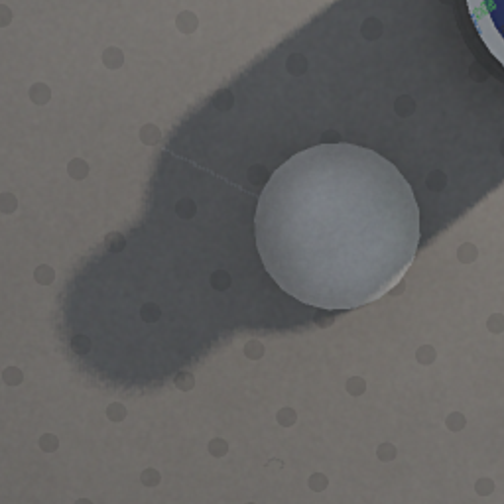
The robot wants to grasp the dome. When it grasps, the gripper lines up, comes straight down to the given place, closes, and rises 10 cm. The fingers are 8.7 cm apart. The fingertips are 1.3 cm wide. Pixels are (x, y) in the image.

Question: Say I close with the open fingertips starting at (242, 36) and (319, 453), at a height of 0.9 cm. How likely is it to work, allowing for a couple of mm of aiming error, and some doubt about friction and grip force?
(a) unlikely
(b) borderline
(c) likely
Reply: b
